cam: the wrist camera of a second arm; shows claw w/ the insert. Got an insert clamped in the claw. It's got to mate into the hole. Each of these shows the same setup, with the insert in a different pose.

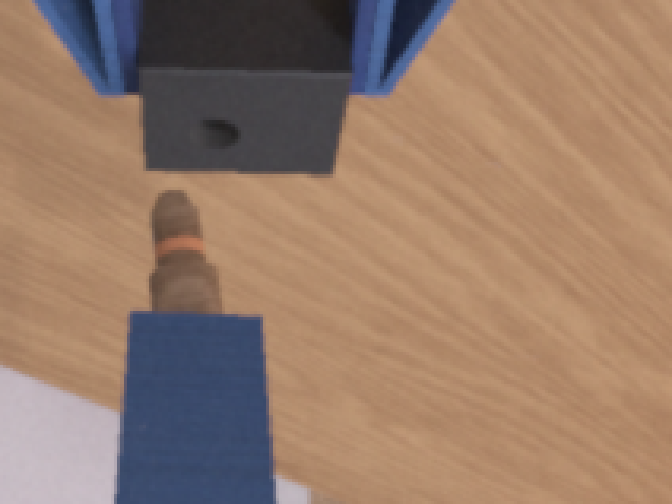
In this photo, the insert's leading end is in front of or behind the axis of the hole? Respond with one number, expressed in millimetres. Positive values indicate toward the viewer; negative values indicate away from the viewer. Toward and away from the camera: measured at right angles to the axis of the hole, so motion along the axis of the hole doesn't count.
2.3
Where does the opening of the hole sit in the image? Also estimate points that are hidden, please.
(214, 134)
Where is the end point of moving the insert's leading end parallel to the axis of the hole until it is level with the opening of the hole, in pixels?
(174, 123)
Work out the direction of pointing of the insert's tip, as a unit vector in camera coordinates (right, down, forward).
[-0.14, -0.91, 0.39]

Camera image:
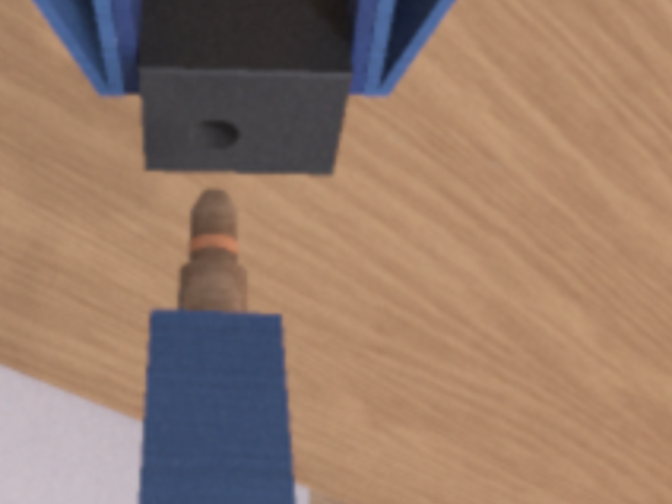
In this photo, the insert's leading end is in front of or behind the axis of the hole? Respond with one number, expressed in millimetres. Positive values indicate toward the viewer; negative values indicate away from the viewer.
0.1
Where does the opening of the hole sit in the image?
(214, 134)
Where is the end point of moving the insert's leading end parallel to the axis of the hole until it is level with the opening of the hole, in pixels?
(215, 134)
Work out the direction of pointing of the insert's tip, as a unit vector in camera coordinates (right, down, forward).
[0.01, -0.91, 0.41]

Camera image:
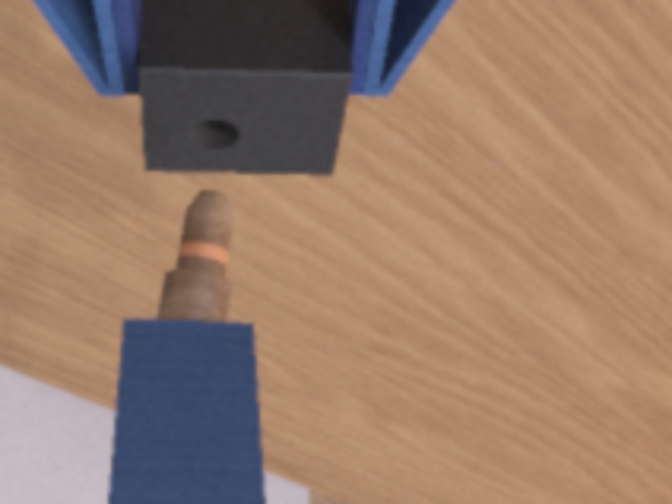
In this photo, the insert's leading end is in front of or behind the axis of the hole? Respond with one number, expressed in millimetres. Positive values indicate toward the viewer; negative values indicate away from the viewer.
3.3
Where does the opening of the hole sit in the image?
(214, 134)
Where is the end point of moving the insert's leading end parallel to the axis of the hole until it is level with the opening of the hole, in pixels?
(214, 119)
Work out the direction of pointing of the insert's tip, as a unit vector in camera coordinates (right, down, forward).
[0.16, -0.96, 0.21]

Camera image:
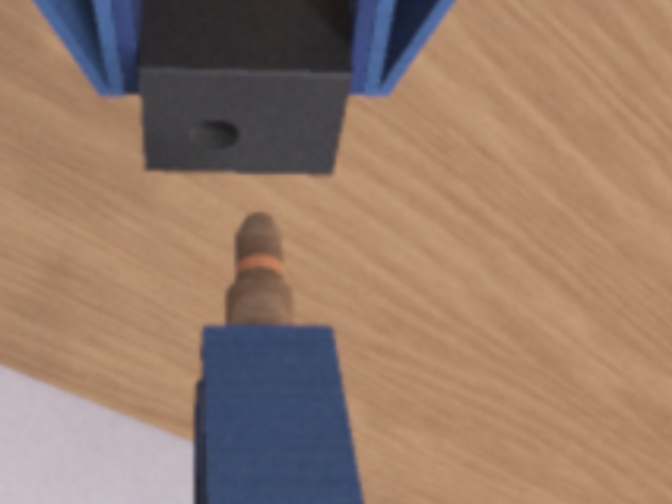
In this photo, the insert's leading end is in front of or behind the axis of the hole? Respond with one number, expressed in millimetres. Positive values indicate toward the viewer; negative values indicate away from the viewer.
-3.6
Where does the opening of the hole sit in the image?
(214, 134)
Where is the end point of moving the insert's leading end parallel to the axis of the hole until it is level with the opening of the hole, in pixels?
(258, 150)
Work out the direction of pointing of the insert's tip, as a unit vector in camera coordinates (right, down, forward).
[0.00, -0.88, 0.48]

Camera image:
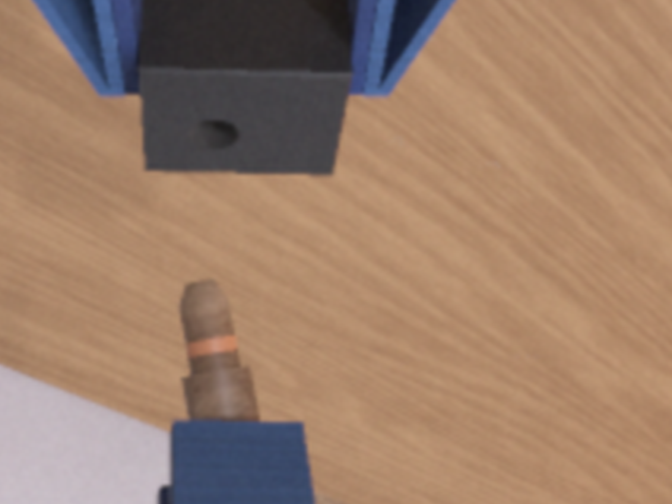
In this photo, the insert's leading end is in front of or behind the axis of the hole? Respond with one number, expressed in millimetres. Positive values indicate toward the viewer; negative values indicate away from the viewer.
1.6
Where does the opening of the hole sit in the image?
(214, 134)
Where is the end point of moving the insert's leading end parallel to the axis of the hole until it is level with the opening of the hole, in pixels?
(202, 127)
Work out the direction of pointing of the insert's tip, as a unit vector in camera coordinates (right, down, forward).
[-0.18, -0.98, 0.07]

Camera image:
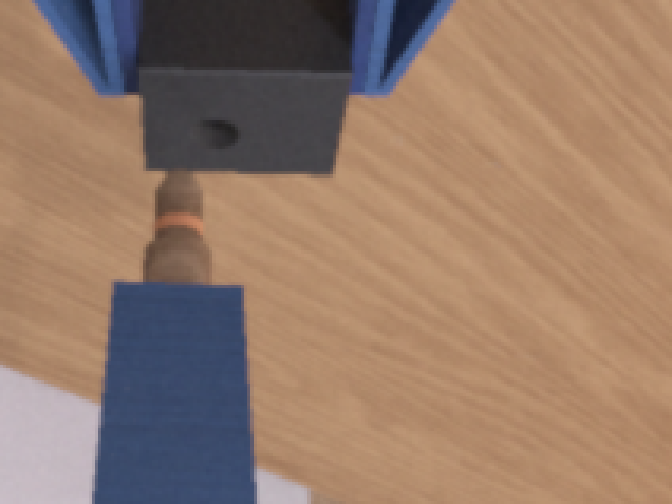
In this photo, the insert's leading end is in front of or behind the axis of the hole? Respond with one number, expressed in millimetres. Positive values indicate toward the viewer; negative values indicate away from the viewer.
0.1
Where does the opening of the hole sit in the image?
(214, 134)
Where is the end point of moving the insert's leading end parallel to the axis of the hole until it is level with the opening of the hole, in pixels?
(181, 133)
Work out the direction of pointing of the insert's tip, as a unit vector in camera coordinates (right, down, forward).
[0.00, -0.90, 0.43]

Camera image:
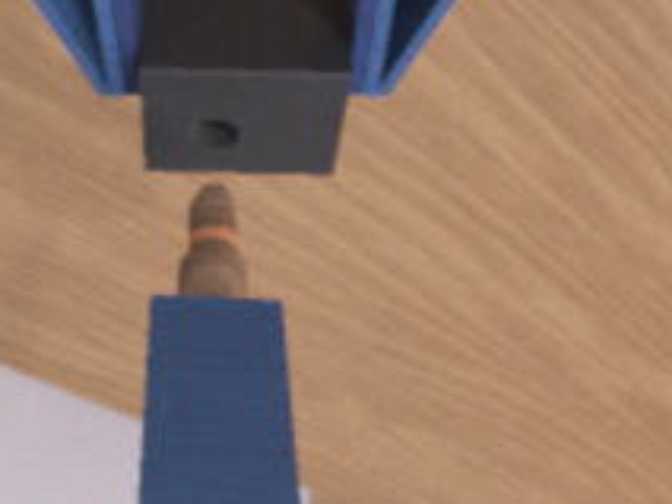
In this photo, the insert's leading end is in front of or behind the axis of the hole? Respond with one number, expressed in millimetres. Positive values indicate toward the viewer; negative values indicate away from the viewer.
0.0
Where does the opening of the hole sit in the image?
(214, 134)
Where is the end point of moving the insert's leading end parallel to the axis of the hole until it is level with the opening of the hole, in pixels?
(214, 134)
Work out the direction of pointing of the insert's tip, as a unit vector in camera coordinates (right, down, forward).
[0.00, -0.89, 0.46]
